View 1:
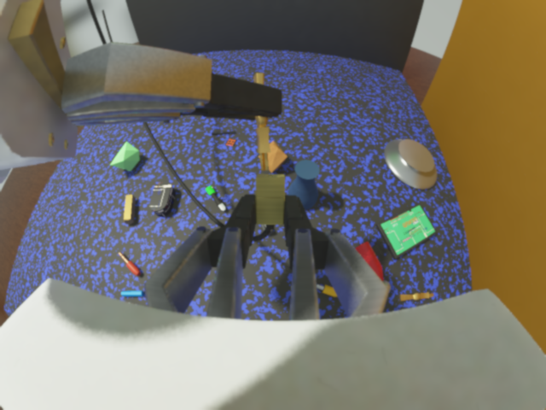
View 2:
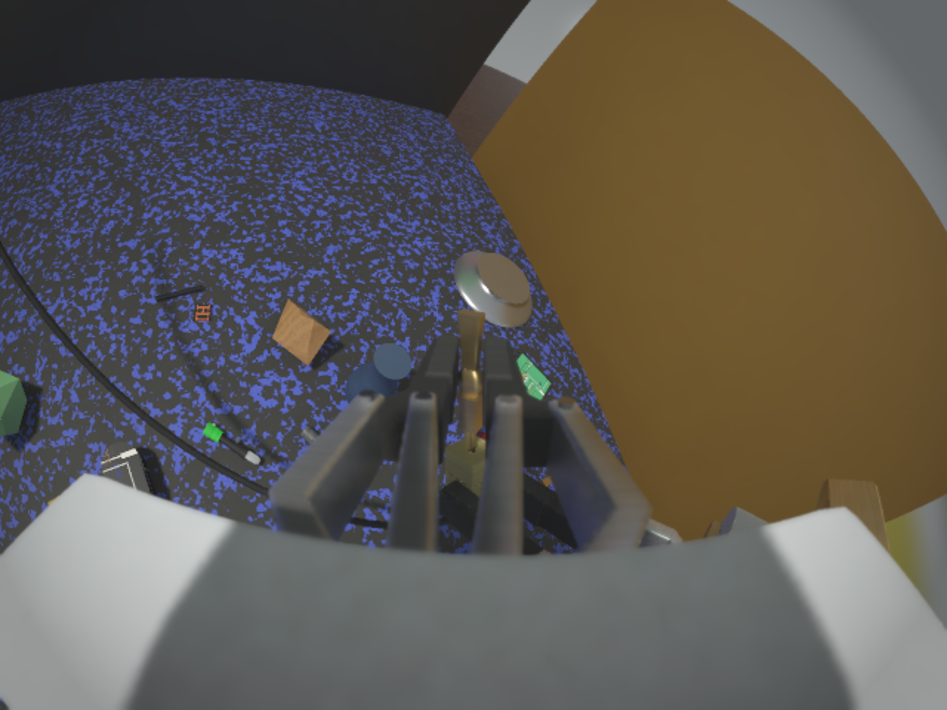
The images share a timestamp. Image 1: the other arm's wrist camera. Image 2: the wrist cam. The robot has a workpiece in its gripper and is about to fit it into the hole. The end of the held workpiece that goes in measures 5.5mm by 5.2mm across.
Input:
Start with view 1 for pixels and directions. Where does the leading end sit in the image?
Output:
[265, 170]
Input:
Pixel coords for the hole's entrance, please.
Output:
[270, 175]
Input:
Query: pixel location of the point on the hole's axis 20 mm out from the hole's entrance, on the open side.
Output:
[270, 145]
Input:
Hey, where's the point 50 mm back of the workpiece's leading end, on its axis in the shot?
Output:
[259, 94]
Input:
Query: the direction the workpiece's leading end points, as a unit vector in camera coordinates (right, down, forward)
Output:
[0.06, 0.95, 0.30]
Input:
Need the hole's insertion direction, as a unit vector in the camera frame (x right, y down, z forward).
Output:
[-0.01, 0.97, 0.25]
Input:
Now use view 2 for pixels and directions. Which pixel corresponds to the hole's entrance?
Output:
[472, 449]
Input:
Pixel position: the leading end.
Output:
[470, 446]
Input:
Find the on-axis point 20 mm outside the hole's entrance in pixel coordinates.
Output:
[473, 412]
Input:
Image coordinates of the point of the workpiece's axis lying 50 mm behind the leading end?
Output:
[470, 346]
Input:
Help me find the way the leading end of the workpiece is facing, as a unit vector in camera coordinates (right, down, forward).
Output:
[-0.01, 0.90, 0.43]
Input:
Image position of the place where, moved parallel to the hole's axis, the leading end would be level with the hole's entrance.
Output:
[470, 454]
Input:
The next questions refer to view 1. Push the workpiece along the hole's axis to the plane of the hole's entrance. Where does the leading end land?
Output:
[264, 176]
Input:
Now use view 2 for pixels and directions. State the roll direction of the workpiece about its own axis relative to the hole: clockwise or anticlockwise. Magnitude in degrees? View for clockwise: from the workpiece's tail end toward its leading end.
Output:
Hard to tell from this view: probably between 3 degrees clockwise and 36 degrees anticlockwise. I'd look again from closer, or from another side.
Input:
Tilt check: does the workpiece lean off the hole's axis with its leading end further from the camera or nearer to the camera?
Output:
further
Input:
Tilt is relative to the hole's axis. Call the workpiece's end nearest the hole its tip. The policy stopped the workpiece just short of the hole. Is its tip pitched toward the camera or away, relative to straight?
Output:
Its tip is pitched away from the camera.
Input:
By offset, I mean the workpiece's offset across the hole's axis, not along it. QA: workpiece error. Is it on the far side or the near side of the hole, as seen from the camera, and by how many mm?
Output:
Near side, 4.1 mm
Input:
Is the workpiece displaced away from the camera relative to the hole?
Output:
No
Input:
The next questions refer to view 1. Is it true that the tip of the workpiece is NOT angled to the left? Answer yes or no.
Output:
yes
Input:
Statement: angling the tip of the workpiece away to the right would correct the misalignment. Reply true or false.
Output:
false
